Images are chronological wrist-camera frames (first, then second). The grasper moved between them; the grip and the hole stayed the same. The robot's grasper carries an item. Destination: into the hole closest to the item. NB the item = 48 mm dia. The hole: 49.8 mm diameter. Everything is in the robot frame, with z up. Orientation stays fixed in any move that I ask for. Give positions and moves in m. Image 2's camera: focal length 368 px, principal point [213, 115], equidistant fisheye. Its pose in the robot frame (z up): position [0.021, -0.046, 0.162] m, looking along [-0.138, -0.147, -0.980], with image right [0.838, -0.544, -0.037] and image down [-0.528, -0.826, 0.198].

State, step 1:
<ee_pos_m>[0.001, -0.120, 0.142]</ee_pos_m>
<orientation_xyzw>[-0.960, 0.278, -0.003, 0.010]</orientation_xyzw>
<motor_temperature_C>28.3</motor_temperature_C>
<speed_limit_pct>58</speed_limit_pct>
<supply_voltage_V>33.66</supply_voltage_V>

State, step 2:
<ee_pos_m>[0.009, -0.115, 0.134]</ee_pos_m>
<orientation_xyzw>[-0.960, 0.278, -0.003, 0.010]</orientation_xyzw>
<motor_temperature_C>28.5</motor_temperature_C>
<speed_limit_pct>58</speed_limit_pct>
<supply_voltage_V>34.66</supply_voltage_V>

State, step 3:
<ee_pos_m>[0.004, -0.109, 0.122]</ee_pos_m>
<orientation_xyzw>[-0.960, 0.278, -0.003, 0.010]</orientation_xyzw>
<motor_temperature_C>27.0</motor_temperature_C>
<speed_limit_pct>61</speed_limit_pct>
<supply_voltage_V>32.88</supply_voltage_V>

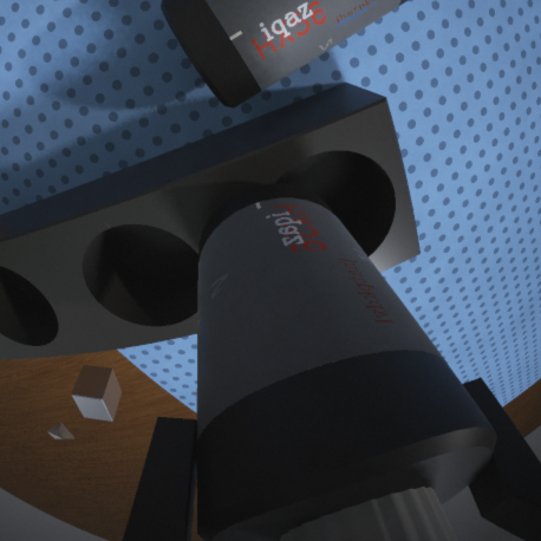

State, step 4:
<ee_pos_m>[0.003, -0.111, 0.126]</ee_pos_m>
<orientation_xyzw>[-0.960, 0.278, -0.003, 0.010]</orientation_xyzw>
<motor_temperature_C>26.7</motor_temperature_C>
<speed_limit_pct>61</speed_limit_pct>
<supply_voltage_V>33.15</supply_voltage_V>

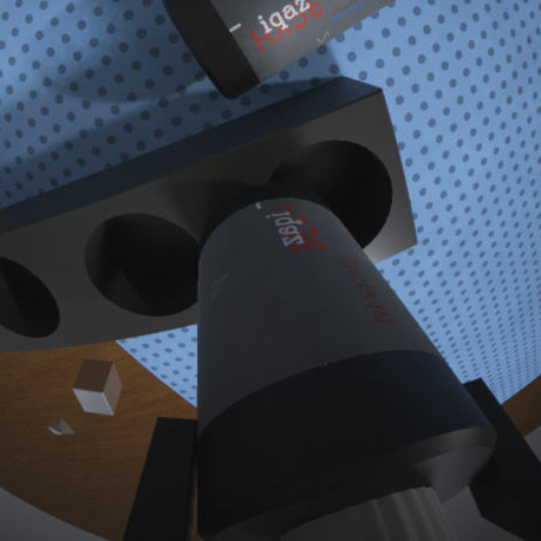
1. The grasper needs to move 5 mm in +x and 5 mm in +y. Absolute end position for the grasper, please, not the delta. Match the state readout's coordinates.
[0.008, -0.106, 0.126]
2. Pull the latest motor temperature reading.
26.7 C
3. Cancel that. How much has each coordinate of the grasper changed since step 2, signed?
[-0.006, 0.004, -0.008]
